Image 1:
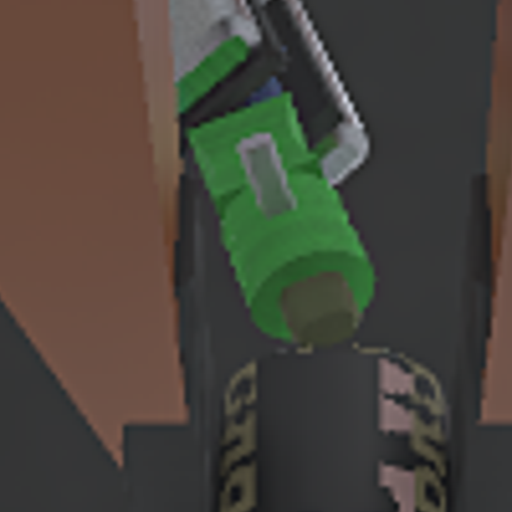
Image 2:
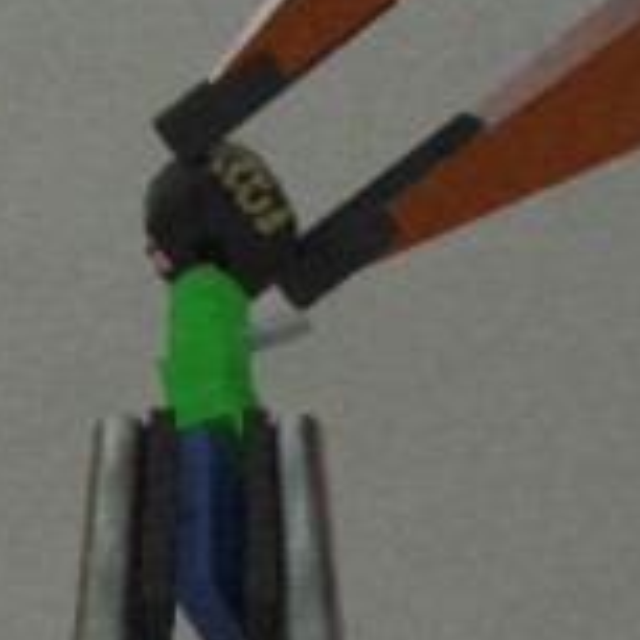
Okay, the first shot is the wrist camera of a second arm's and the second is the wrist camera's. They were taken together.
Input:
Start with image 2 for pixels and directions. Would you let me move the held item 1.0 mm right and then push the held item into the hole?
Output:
Not yet. Swing the held item's tail end 5.9° right and 19.5° toward the camera, pivoting on its tip. Roll it 14.1° counterclockwise, as seen from its tail end. Then make that move, and slide it straight in.
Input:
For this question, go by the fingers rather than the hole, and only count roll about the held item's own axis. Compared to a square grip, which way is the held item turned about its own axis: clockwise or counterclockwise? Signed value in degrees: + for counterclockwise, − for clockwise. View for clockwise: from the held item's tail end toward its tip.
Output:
22.8
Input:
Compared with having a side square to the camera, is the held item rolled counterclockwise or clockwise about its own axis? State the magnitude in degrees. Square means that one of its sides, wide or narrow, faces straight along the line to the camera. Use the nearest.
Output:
Counterclockwise, 22.7°
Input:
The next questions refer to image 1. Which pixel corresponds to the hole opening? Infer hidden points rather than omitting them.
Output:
[319, 422]
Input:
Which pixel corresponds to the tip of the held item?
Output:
[328, 330]
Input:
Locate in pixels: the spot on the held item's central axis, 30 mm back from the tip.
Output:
[245, 137]
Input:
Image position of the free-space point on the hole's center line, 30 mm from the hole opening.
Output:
[320, 138]
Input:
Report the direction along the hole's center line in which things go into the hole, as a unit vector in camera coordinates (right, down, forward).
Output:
[0.00, 0.80, -0.60]
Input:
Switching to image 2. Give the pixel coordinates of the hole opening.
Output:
[214, 258]
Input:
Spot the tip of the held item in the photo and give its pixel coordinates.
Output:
[209, 280]
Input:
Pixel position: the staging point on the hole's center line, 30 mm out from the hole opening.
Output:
[229, 339]
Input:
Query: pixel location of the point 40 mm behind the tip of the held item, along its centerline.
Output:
[209, 551]
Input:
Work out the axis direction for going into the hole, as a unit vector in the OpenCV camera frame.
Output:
[-0.05, -0.29, 0.96]
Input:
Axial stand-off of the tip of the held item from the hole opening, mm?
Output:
9.7 mm
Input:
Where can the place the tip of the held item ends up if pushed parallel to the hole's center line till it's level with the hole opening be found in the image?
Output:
[205, 257]
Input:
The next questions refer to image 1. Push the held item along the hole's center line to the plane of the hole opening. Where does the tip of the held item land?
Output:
[328, 428]
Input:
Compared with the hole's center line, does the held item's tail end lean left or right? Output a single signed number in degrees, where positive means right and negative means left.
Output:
-14.3
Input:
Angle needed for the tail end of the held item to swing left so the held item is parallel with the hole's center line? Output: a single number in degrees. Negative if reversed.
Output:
-14.3
